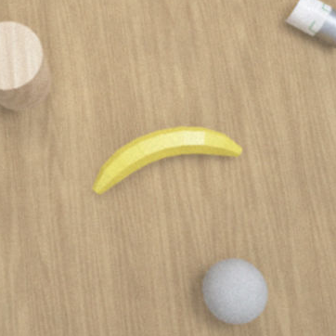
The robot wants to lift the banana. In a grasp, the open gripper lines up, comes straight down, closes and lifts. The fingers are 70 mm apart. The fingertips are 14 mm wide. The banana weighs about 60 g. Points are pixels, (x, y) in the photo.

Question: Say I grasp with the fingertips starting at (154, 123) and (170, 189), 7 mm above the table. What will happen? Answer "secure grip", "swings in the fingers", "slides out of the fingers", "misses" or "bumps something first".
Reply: secure grip
